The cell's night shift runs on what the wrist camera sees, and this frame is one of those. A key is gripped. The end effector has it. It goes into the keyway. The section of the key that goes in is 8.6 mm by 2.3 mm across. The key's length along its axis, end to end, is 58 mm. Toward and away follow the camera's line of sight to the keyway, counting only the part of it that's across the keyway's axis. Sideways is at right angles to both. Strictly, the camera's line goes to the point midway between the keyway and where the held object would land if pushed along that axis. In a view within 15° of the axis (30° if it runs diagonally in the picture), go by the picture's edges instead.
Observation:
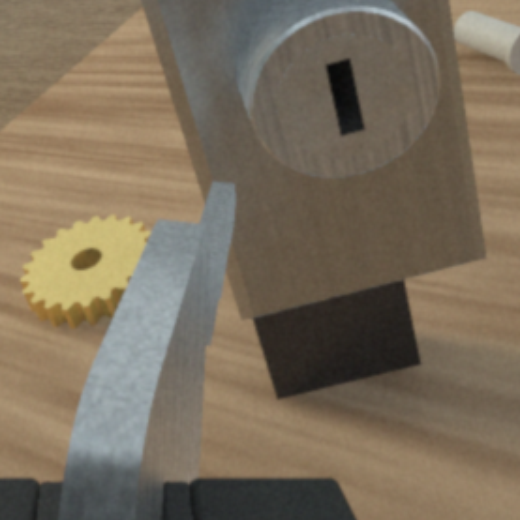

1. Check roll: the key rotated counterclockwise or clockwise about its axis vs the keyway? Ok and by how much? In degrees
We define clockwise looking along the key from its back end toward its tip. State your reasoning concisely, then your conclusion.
Across its tip, its midline runs from [214, 207] to [235, 209]
Matched to the keyway, that would run from [214, 210] to [234, 206]
So it's rolled about 17° clockwise
So: Clockwise, 17°
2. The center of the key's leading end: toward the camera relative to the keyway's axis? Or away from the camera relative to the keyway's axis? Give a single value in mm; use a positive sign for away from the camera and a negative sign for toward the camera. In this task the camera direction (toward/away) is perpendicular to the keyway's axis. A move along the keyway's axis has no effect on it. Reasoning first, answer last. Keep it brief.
Tip at [224, 208], keyway at [345, 97]
Gap along the axis ≈ 0.7 mm
Pushed straight in, it lands at [223, 205]
Its miss has a component of 56.3 px away from the camera
Scale that way ≈ 7.8 px/mm
Offset = 56.3 / 7.8 = 7.2 mm
So: 7.2
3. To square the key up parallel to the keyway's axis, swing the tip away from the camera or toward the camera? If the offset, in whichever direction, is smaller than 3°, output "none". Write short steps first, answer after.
Tip at [224, 208]
30 mm back along its center line: [183, 364]
If it were straight, that would be at [280, 425]
The difference has a component of 75.7 px toward the camera
At about 9.68 px/mm, that's 75.7 / 9.68 = 7.8 mm
Its back end leans asin(7.8 / 30) = 15° that way, so its tip points away from the camera
So: Toward
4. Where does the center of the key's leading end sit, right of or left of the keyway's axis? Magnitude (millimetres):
Left, 16.5 mm
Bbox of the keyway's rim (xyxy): [324, 57, 365, 136]
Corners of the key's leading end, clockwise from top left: [214, 196], [235, 198], [234, 220], [213, 217]
